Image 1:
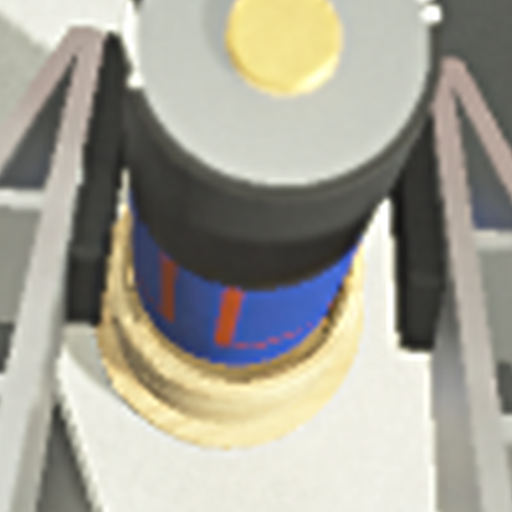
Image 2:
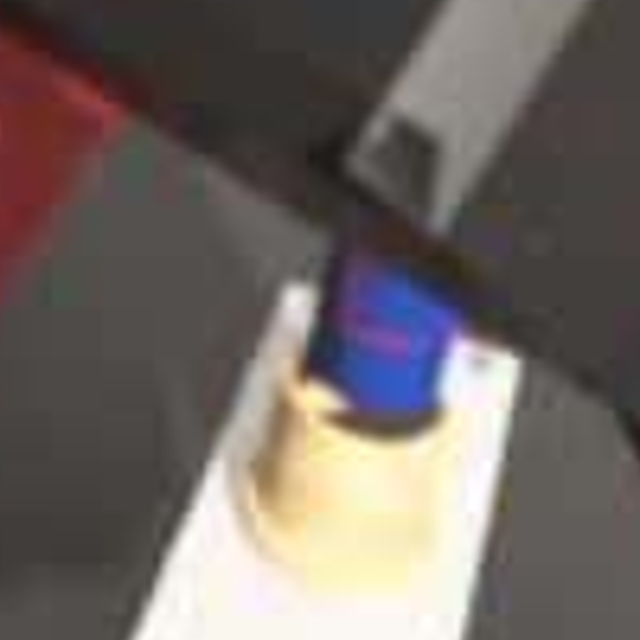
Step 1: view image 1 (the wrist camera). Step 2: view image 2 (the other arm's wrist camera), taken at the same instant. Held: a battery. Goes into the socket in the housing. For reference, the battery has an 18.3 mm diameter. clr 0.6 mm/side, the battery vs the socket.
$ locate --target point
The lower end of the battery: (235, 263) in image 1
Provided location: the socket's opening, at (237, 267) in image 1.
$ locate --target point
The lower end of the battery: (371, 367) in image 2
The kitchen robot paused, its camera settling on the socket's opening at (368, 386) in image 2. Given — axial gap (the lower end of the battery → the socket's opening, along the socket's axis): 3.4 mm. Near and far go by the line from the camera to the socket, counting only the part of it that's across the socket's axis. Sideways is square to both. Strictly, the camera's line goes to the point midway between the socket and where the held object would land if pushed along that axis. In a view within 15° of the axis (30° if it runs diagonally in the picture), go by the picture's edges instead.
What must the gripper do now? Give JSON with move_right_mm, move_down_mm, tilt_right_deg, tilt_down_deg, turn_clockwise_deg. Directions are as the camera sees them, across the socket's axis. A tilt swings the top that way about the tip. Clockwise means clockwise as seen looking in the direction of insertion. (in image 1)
{"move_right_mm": 0.3, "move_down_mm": -0.3, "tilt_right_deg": 0, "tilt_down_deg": 0, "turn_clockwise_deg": 0}
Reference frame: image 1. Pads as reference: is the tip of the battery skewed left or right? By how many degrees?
0°
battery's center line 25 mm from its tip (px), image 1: (249, 200)
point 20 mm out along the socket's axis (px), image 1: (247, 219)
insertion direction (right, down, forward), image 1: [-0.08, 0.28, 0.96]
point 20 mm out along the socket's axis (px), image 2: (401, 269)
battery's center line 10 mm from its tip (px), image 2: (387, 309)
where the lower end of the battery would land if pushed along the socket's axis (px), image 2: (366, 386)
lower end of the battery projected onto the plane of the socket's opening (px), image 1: (234, 270)
